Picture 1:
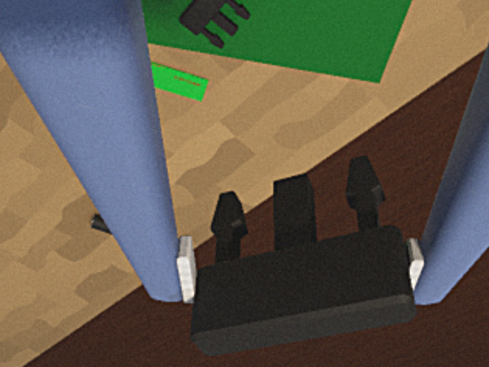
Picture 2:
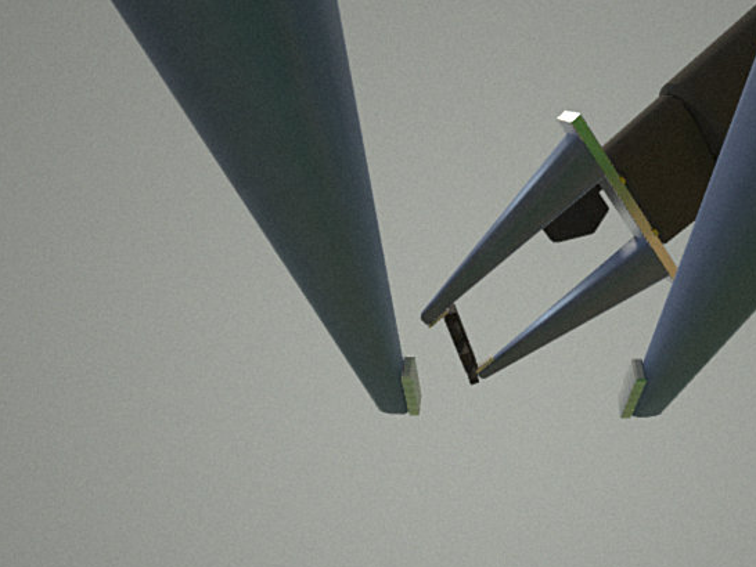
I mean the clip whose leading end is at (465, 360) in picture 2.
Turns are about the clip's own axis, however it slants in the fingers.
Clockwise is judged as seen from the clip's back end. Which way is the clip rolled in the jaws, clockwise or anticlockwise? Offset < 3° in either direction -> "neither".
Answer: Anticlockwise
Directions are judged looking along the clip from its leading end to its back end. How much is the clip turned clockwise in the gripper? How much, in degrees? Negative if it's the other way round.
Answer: 21.4
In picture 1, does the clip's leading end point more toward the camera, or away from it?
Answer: Away
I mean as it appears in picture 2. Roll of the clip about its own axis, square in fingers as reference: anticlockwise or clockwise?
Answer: Clockwise
